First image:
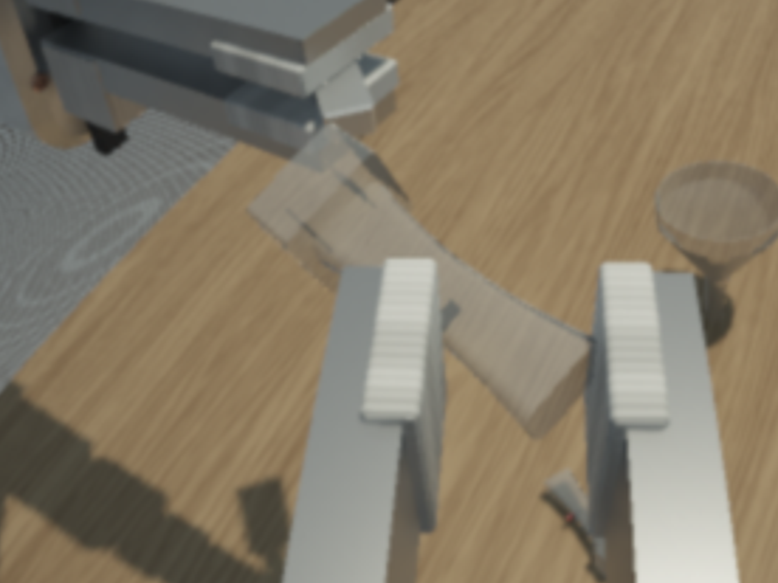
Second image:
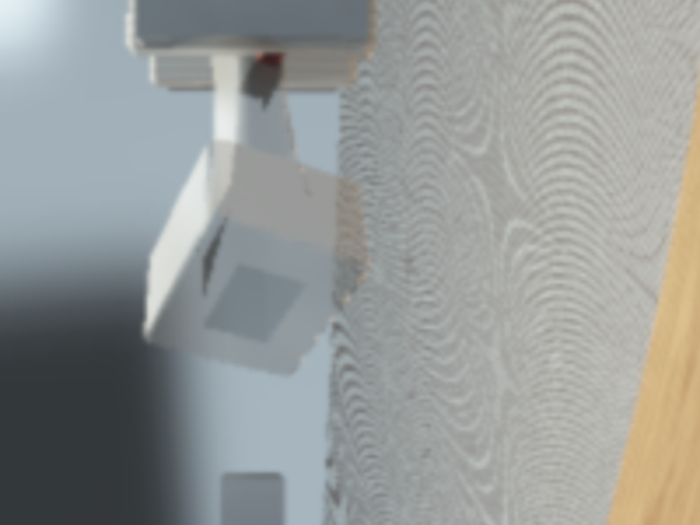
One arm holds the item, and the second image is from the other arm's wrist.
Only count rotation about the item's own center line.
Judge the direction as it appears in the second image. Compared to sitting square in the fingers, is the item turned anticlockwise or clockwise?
clockwise
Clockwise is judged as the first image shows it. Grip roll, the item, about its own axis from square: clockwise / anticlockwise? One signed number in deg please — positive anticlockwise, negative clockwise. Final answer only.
24
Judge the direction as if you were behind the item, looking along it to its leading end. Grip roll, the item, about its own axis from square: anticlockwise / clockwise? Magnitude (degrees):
anticlockwise, 24°
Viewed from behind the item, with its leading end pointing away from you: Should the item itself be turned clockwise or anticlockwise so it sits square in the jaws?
clockwise
